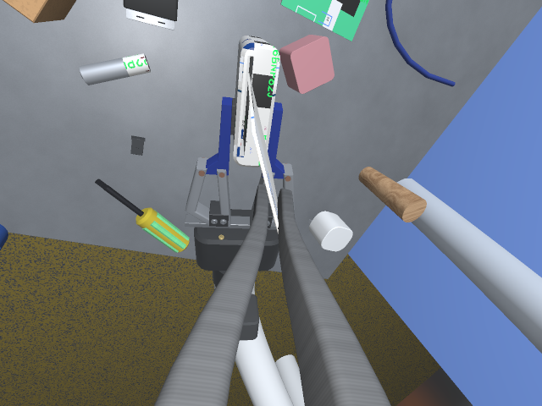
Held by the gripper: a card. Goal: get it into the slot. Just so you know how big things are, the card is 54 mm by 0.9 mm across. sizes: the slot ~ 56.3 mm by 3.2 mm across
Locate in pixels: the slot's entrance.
(245, 110)

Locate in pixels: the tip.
(260, 125)

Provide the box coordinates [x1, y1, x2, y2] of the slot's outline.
[239, 55, 253, 156]

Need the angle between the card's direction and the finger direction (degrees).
5

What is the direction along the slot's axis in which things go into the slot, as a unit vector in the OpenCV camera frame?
[-0.11, -0.55, 0.83]

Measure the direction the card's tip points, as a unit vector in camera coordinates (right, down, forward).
[-0.08, -0.56, 0.82]

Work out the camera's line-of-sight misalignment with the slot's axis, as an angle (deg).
15

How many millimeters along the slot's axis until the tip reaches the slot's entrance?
11.4 mm

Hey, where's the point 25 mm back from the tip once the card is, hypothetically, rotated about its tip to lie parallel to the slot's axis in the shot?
(264, 141)

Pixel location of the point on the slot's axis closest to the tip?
(246, 116)

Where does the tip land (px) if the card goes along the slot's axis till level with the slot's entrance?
(259, 119)

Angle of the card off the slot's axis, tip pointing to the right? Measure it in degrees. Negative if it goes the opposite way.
+1

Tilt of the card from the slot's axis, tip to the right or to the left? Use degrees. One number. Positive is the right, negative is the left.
+1

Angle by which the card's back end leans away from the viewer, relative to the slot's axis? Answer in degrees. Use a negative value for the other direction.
0

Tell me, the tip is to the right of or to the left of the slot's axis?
right

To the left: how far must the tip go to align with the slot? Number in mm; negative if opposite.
+6.6

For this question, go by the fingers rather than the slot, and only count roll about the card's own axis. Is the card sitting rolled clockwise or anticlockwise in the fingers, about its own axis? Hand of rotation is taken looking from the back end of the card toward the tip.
anticlockwise

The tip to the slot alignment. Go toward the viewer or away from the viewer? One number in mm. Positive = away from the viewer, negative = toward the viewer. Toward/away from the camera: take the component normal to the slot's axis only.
-6.0

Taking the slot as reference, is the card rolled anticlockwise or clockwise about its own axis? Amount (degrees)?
20 degrees anticlockwise

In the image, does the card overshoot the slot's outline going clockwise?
No.
